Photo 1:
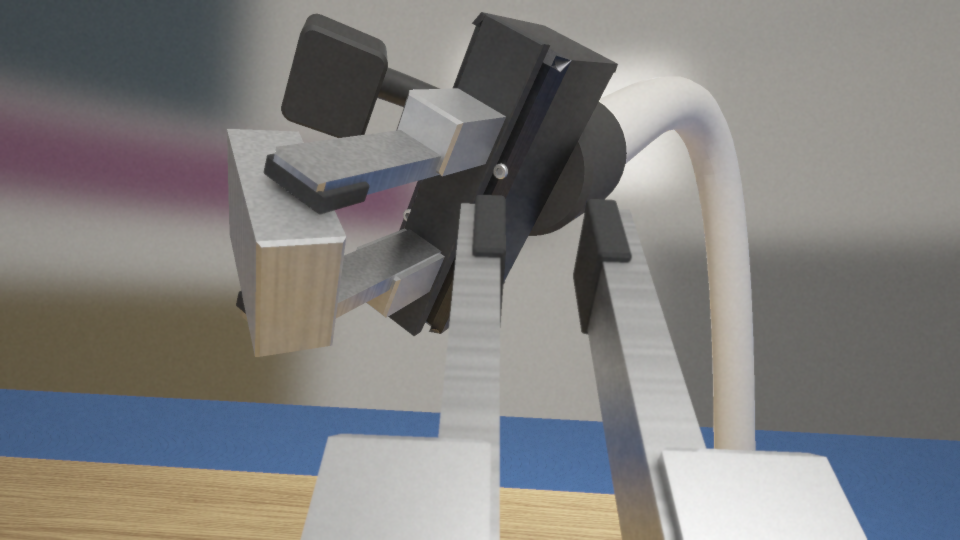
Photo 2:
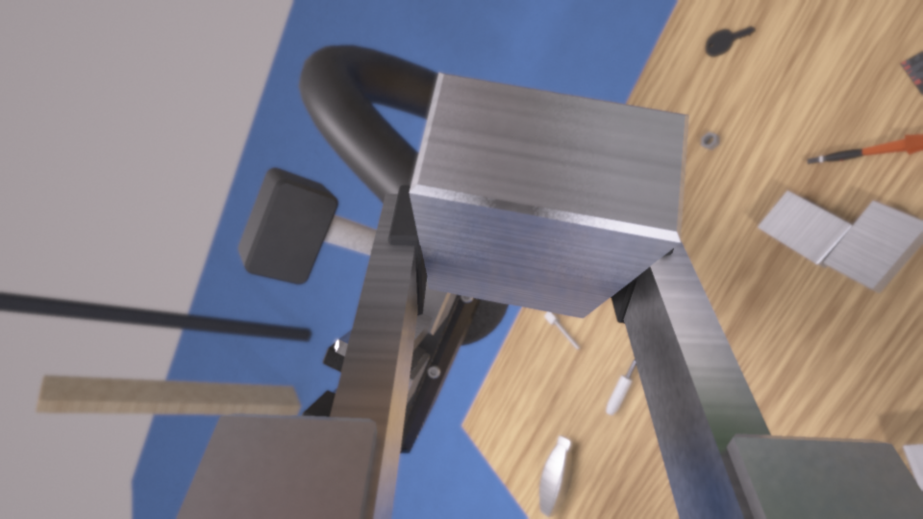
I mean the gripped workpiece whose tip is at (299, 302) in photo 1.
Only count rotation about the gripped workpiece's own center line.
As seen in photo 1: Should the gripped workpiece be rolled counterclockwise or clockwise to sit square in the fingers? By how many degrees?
clockwise, 9 deg
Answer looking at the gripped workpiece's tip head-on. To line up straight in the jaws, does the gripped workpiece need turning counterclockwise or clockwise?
clockwise
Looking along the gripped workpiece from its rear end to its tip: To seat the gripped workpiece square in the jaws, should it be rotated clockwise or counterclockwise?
counterclockwise
